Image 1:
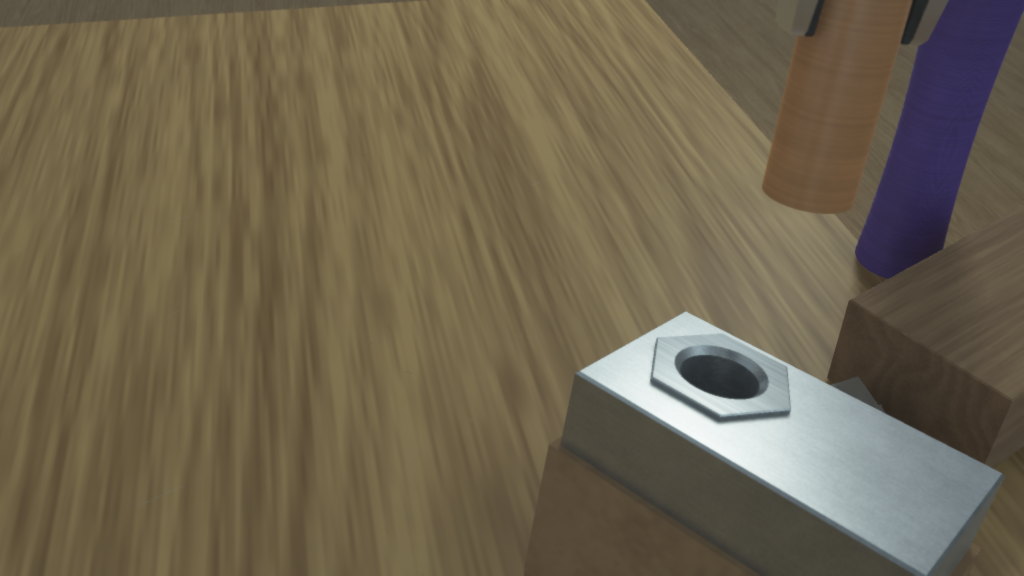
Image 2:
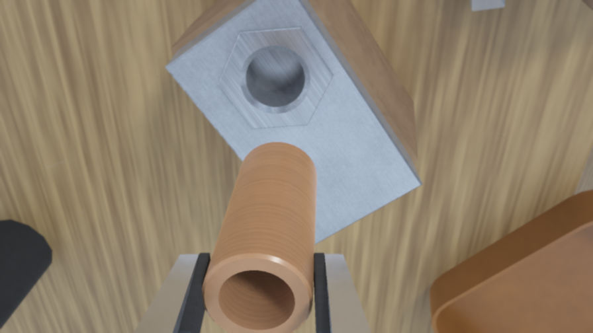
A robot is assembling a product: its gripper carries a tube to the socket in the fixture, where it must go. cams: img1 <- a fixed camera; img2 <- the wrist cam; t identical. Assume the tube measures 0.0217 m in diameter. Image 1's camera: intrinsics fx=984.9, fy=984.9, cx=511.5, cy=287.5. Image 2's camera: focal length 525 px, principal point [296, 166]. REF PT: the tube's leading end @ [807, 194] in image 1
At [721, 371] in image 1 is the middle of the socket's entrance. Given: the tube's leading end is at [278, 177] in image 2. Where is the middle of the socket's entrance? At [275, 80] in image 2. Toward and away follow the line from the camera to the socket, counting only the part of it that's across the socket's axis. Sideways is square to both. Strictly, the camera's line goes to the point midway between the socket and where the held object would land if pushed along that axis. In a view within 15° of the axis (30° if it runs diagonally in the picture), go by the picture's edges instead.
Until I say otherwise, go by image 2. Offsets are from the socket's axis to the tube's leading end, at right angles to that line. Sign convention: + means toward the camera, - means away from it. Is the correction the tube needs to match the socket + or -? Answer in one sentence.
The correction is +.
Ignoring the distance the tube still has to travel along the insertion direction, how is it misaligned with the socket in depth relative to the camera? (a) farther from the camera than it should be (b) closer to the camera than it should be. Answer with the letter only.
a
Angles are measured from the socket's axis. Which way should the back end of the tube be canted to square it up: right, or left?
It should be canted right.
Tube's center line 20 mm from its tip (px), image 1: [828, 114]
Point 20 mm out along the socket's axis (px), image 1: [739, 309]
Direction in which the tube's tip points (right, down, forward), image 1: [-0.09, 0.87, 0.49]
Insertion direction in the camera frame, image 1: [-0.14, 0.87, 0.48]
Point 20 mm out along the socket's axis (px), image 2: [273, 99]
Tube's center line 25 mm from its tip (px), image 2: [269, 226]
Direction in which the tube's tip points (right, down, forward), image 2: [0.05, -0.45, 0.89]
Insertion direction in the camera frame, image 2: [0.00, -0.45, 0.89]
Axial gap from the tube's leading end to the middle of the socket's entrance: 57.9 mm
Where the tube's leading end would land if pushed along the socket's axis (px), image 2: [283, 104]
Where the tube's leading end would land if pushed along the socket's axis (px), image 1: [745, 391]
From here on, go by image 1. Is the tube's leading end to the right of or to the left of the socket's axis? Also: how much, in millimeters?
7.6 mm right
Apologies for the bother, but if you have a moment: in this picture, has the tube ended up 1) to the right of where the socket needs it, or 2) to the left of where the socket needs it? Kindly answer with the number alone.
1
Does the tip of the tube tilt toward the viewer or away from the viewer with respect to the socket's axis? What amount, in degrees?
1 deg away
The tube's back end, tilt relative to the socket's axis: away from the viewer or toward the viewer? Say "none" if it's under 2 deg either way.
none
